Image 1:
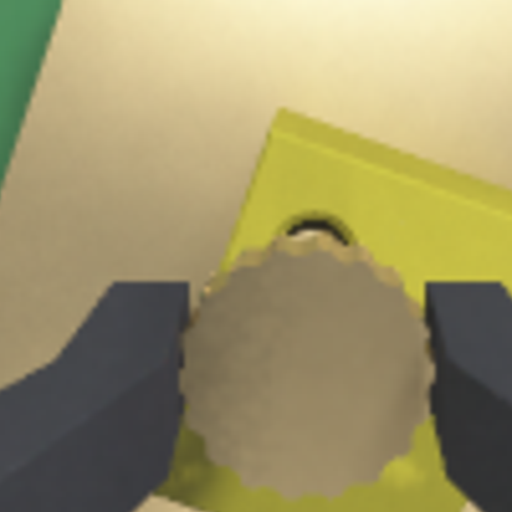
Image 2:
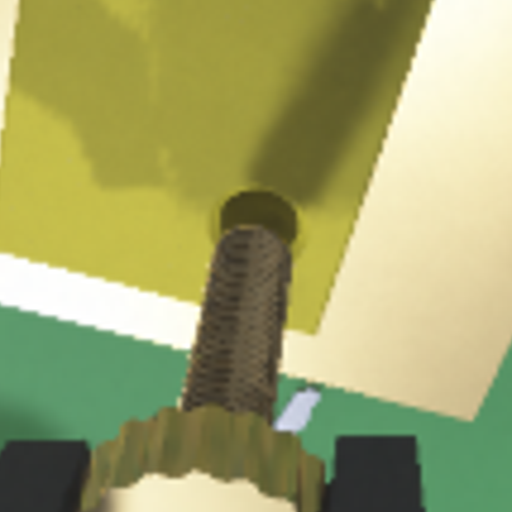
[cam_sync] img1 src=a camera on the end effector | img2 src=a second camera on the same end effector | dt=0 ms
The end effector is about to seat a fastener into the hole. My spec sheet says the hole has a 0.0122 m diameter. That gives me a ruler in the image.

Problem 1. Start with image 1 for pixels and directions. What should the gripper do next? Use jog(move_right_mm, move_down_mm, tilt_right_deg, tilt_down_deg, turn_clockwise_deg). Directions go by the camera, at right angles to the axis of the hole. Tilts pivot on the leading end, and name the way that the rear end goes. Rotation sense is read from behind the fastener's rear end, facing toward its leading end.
jog(0.0, 0.0, 0, 0, 0)
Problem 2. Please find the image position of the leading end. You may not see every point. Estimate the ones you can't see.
[313, 266]
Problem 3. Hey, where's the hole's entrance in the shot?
[313, 257]
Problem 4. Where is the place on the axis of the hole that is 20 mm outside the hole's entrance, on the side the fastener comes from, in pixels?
[312, 282]
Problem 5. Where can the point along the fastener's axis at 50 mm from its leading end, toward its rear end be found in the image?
[307, 348]
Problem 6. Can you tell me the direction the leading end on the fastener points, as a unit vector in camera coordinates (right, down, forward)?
[0.02, -0.15, 0.99]
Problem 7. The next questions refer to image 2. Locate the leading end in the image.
[253, 257]
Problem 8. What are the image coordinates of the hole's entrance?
[258, 229]
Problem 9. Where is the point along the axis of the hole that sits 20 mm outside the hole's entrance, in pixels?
[245, 305]
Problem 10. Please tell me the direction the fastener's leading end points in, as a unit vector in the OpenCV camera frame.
[-0.04, -0.64, 0.76]
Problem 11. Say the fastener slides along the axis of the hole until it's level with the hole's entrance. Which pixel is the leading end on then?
[258, 229]
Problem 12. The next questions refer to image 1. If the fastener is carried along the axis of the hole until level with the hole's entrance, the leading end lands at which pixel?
[313, 257]
